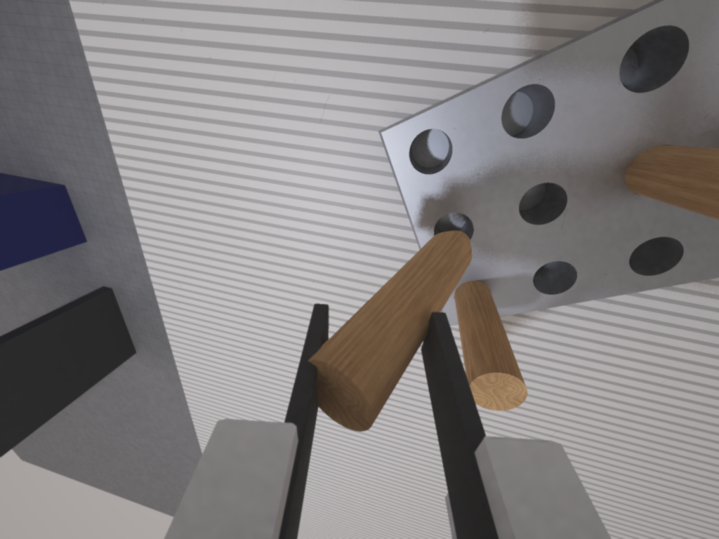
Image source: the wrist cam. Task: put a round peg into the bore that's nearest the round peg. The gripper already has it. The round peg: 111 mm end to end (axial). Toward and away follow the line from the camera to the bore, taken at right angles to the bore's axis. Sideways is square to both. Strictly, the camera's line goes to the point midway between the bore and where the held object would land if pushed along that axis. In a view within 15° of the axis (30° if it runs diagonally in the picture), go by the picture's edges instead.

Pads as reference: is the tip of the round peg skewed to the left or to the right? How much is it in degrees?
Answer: Right, 31°
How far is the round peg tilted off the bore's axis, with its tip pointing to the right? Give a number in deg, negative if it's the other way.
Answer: 20
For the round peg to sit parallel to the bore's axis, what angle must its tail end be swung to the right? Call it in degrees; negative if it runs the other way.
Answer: 20
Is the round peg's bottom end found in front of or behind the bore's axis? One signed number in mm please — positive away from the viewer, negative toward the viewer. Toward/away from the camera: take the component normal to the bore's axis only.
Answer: 0
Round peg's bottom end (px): (456, 243)
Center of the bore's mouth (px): (453, 231)
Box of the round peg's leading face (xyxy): [442, 230, 470, 256]
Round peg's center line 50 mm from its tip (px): (422, 286)
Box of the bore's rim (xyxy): [433, 212, 473, 248]
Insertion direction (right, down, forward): [0.22, -0.45, 0.87]
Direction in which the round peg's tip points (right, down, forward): [0.54, -0.43, 0.73]
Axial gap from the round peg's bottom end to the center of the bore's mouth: 21 mm
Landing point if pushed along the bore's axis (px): (453, 231)
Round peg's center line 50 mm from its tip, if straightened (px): (467, 289)
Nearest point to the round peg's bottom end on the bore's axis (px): (456, 243)
